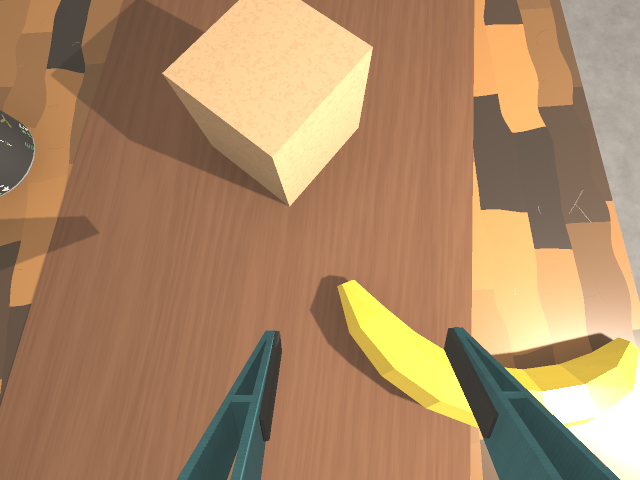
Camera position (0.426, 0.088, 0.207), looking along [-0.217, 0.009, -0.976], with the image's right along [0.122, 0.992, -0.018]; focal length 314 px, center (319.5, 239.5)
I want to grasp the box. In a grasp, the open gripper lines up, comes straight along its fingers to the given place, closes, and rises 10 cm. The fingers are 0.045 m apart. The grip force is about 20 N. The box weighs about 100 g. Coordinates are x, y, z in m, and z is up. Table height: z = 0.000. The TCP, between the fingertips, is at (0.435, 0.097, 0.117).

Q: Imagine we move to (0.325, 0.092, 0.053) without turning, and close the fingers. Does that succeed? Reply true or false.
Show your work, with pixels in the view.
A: Open fingertips: (269, 121) and (351, 119)
Their height above the table: 0.053 m
Way in: a finger hits the box at (256, 137).
Answer: false

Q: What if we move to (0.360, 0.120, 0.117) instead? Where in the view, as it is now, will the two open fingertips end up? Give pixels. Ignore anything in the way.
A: (329, 94) and (467, 91)

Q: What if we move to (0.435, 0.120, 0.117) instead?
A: (361, 330) and (526, 327)
